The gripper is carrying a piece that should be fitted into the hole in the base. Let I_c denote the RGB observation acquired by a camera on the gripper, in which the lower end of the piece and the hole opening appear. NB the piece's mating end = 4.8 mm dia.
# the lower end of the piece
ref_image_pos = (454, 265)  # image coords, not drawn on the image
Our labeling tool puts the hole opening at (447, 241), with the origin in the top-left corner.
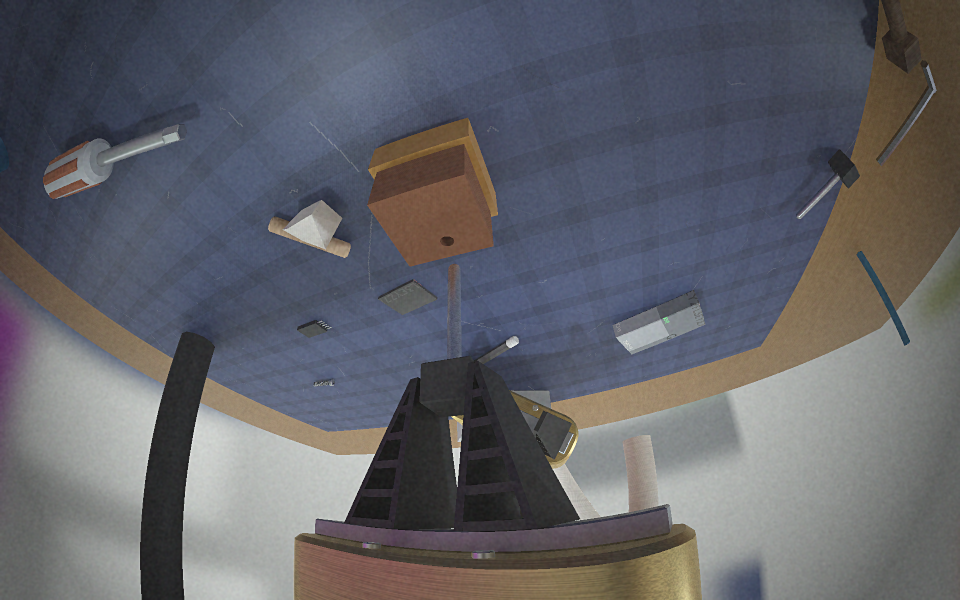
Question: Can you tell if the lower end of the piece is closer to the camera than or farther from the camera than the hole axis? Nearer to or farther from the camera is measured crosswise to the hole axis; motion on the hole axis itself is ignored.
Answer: Farther

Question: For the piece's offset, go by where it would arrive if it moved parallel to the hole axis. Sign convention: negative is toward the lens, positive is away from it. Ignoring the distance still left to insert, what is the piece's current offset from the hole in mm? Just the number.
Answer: 2

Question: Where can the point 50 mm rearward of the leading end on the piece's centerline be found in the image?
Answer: (454, 389)

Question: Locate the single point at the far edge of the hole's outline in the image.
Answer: (447, 246)

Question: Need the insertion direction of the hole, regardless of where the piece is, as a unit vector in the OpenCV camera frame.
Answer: [-0.04, -0.82, 0.58]

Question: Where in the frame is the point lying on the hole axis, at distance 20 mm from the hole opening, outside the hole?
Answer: (446, 280)

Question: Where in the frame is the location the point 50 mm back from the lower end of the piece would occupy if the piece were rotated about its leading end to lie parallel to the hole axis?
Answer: (454, 389)

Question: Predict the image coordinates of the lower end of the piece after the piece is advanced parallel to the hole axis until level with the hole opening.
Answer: (454, 245)
